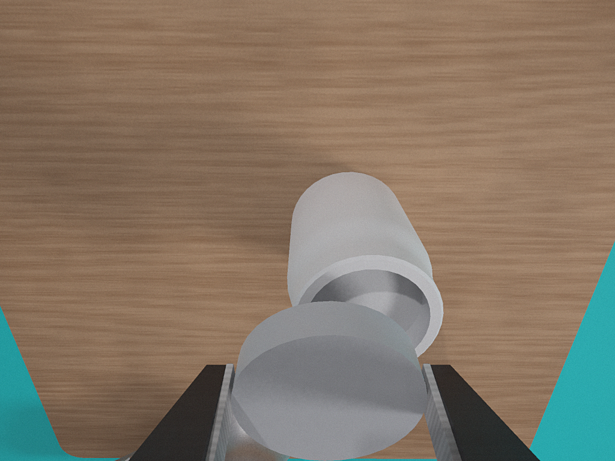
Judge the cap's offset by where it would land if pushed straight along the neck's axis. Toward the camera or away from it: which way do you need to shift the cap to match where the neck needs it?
Toward
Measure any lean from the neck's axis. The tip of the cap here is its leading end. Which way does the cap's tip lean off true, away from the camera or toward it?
Toward
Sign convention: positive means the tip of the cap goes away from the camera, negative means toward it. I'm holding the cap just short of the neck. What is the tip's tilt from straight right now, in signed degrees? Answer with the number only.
-3.8
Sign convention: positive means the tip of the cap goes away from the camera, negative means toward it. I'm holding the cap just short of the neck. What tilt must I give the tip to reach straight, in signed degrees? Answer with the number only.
3.8
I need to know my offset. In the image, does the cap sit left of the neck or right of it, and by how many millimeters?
Left of it, 13.6 mm
